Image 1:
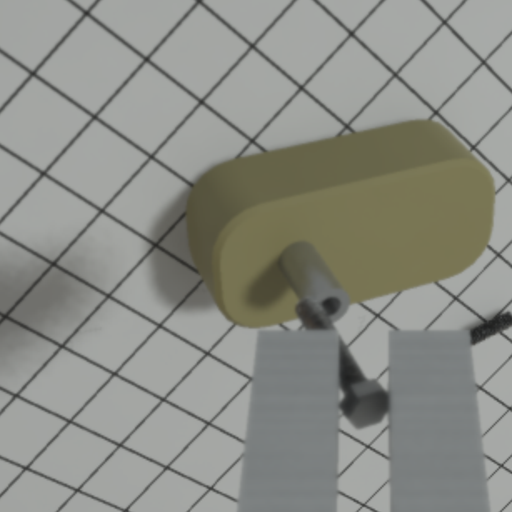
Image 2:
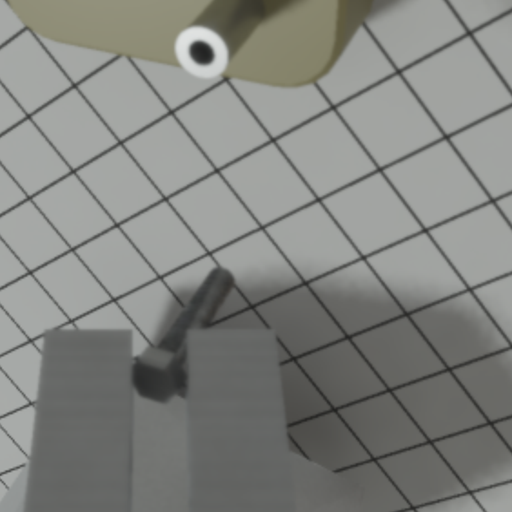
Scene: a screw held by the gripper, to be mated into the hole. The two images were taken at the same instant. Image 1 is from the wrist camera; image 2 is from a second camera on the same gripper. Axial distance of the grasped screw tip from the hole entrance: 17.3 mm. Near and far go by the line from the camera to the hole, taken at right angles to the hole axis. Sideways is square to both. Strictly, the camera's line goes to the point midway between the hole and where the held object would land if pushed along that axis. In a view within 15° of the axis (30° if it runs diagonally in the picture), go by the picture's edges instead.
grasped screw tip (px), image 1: [306, 306]
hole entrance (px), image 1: [329, 306]
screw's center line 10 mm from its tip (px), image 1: [340, 362]
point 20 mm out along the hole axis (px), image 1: [391, 400]
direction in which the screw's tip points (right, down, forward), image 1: [-0.40, -0.54, 0.74]
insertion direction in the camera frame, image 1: [-0.40, -0.50, 0.77]
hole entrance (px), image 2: [201, 52]
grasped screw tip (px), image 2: [222, 278]
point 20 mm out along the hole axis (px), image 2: [124, 143]
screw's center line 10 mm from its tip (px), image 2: [185, 333]
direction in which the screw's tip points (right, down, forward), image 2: [0.40, -0.49, 0.77]
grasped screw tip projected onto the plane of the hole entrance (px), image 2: [278, 190]
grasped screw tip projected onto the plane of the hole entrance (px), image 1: [256, 227]

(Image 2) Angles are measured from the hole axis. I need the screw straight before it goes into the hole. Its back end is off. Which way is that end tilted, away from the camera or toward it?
Toward the camera.

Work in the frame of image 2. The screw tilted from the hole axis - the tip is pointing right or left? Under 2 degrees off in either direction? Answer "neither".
neither

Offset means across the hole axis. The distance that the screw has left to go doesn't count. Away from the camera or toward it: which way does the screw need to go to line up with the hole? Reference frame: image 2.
toward

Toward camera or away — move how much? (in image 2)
9.1 mm toward the camera.

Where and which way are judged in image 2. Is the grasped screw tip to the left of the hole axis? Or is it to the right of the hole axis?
right
